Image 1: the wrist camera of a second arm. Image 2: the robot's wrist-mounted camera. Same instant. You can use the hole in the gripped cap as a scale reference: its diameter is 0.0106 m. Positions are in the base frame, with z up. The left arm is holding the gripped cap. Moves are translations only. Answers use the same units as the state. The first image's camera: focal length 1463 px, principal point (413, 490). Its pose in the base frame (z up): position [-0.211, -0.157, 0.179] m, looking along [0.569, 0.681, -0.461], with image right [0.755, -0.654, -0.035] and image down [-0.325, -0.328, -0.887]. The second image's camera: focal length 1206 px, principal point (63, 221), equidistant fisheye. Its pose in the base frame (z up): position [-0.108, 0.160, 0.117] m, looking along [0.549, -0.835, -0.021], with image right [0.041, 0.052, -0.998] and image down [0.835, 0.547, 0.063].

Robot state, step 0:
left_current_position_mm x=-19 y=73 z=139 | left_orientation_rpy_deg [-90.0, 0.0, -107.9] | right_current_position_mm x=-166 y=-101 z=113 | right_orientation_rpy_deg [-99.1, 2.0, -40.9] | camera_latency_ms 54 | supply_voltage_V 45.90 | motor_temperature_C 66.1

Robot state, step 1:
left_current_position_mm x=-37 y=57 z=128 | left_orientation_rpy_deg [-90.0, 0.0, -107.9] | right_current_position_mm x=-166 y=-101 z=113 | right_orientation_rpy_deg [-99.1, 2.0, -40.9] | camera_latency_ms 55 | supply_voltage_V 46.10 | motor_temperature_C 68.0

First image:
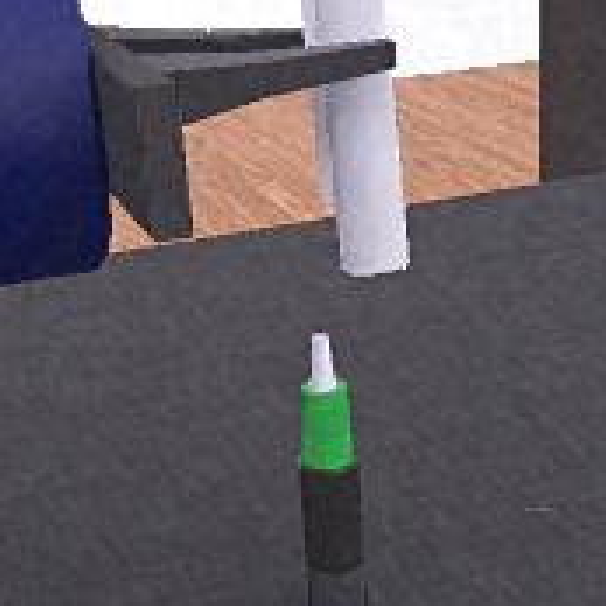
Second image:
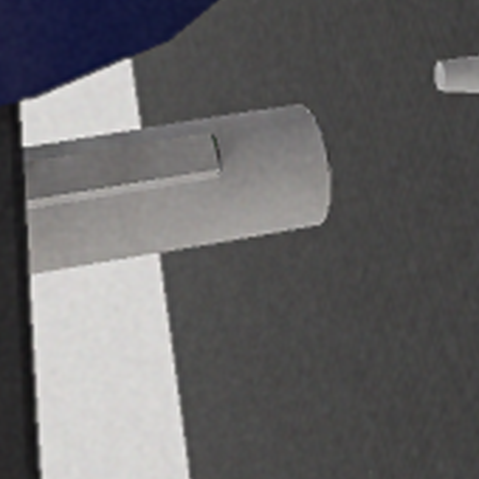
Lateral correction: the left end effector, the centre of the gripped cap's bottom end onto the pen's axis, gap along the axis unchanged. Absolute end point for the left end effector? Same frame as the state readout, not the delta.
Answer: x=-49 y=61 z=128

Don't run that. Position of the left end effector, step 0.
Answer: x=-19 y=73 z=139
